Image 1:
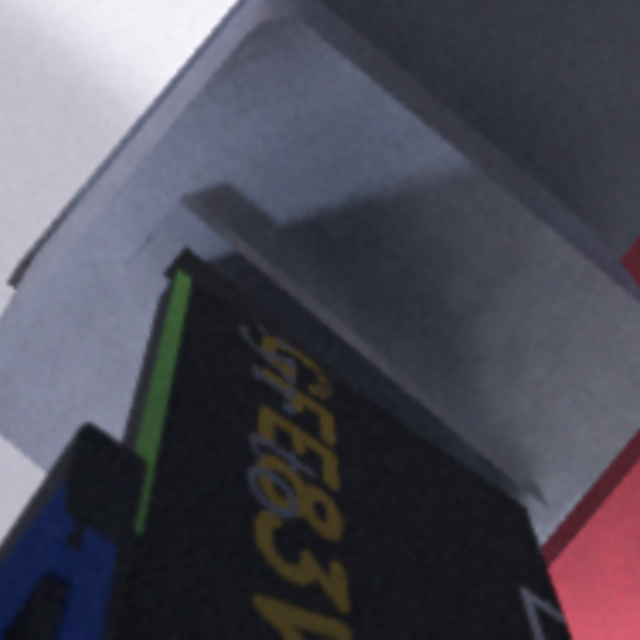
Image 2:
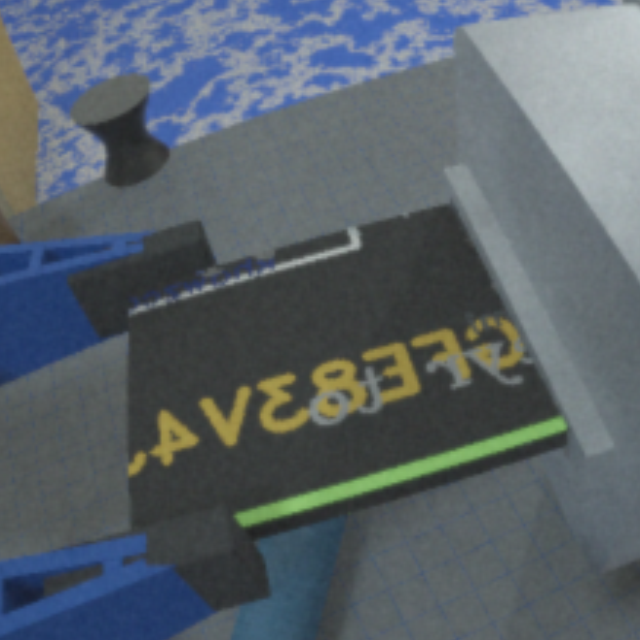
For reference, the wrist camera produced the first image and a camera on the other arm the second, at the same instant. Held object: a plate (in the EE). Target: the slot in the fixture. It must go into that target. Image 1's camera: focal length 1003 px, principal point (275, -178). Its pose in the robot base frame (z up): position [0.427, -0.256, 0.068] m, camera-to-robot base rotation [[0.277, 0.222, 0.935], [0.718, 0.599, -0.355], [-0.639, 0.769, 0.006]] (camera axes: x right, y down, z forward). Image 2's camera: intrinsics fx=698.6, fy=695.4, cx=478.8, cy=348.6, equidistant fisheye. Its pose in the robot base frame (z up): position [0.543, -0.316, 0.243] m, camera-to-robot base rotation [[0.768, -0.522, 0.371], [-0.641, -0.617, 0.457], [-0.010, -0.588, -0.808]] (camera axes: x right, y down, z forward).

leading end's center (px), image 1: (342, 401)
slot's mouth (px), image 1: (336, 395)
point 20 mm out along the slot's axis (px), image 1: (344, 476)
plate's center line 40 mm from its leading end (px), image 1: (361, 592)
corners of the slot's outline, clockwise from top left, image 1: (185, 245), (511, 517), (487, 545), (162, 274)
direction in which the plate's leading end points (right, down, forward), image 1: [0.01, 0.00, 1.00]
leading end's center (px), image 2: (499, 307)
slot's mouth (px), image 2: (502, 311)
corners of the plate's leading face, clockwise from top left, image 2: (448, 203), (568, 428), (566, 445), (450, 221)
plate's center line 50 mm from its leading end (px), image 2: (257, 375)
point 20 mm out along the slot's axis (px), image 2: (406, 338)
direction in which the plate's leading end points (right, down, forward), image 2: [0.94, -0.27, 0.19]
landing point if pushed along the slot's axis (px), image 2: (500, 307)
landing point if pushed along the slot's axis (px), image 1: (342, 401)

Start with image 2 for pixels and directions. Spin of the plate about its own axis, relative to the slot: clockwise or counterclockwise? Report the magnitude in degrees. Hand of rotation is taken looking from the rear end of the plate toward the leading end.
counterclockwise, 6 degrees

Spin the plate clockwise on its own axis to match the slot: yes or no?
yes

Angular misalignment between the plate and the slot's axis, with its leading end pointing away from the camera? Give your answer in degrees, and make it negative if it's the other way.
0
